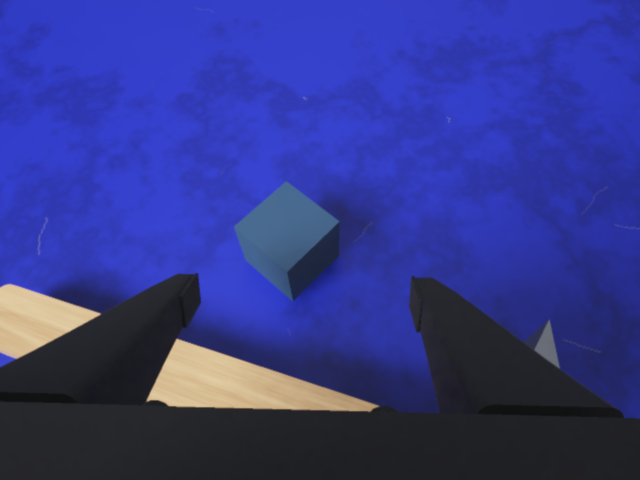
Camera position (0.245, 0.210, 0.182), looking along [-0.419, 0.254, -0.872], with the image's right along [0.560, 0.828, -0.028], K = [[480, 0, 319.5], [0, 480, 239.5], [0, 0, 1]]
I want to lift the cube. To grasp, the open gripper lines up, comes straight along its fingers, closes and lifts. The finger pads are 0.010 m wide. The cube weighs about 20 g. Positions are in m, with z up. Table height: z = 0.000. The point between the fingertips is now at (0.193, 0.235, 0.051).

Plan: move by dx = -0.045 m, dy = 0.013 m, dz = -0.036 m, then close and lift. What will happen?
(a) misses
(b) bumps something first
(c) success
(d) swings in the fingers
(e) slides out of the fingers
c

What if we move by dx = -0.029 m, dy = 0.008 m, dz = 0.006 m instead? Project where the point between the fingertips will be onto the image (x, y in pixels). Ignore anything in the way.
(273, 198)

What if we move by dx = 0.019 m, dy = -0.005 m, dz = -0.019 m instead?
(327, 367)
